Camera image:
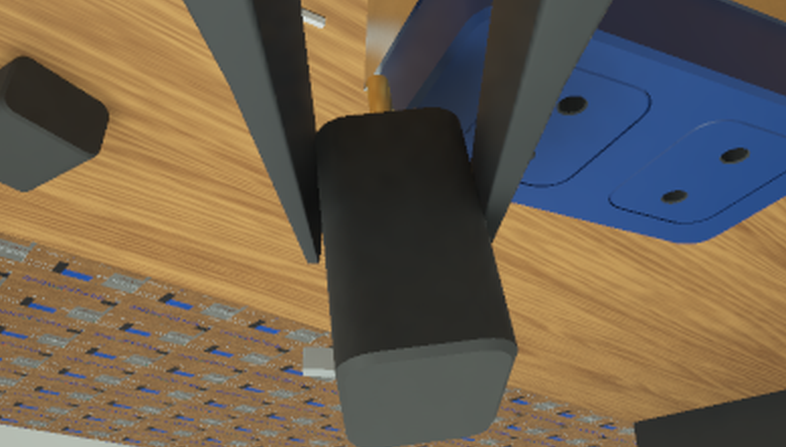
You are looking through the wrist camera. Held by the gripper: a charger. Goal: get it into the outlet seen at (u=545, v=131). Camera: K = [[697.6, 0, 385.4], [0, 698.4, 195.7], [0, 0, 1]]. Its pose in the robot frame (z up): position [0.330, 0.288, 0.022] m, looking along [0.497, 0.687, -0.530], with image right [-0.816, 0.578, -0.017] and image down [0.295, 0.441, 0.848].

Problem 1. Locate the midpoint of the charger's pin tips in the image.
(377, 114)

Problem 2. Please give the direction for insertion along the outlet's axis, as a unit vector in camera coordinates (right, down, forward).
[0.02, -0.85, 0.53]

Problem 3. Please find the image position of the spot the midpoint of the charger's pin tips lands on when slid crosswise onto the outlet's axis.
(546, 140)

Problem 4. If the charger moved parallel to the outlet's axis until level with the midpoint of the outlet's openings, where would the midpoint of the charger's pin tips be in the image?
(378, 106)

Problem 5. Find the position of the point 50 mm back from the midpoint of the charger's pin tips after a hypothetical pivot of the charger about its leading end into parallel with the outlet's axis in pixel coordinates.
(370, 352)

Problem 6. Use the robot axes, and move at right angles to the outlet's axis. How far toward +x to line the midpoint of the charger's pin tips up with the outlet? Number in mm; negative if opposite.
-24.7

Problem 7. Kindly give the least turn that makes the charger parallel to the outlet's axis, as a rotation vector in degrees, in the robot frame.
[1, 9, 0]

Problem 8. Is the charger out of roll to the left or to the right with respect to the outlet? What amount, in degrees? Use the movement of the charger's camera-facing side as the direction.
Left, 23 degrees

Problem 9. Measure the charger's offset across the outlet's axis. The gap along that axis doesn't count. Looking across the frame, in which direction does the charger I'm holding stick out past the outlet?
To the left.

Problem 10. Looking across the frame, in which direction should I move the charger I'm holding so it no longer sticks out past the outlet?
To the right.

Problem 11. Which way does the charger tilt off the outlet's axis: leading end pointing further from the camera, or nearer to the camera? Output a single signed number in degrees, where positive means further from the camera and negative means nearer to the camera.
3

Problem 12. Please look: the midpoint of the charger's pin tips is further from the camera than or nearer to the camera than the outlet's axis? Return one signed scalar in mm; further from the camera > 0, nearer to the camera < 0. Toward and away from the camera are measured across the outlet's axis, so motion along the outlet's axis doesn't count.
-12.4

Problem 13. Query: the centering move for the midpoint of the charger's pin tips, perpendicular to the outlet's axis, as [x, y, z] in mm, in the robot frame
[-24.7, 27.2, 0.0]

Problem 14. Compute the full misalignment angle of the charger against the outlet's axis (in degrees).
9 degrees
